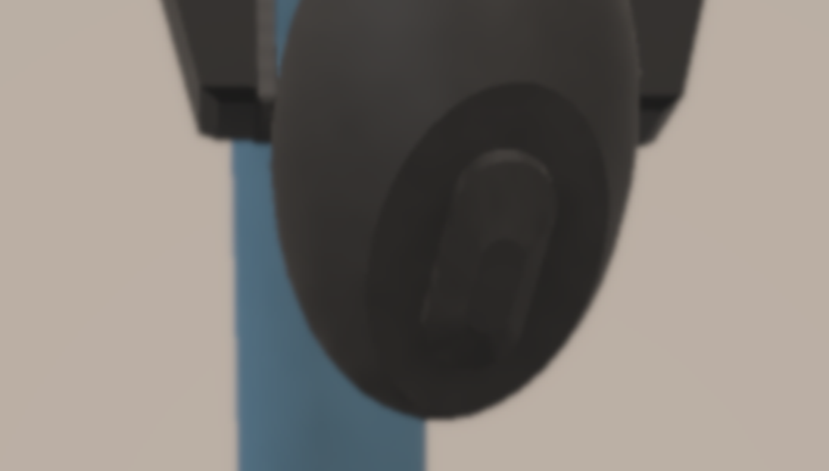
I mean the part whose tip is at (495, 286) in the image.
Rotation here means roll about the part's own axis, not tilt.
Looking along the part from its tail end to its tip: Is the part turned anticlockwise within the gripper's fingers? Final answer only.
yes
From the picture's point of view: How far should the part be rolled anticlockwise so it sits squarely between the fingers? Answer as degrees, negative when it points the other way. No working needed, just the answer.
10.4
